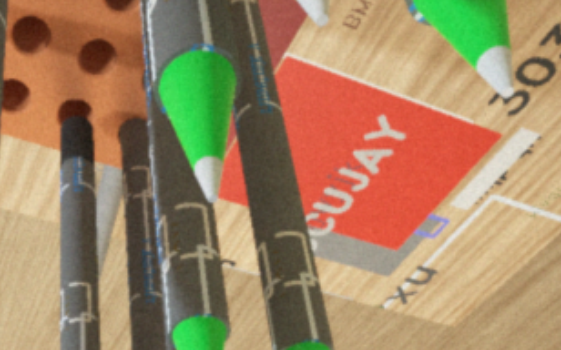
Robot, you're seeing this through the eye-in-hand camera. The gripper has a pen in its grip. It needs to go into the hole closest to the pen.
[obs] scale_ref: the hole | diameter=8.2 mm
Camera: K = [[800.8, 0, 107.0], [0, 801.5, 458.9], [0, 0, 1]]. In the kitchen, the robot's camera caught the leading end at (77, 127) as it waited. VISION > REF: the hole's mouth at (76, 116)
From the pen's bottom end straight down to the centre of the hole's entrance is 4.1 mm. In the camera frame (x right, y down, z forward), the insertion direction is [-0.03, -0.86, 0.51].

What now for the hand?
It's lined up and straight, so guide it straight in.

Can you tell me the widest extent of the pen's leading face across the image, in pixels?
25

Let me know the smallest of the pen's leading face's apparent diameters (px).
21

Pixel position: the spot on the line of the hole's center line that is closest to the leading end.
(76, 128)

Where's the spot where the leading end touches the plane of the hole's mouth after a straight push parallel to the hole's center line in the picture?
(76, 116)

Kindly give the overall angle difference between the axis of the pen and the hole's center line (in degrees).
0.1

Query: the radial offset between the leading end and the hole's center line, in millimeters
0
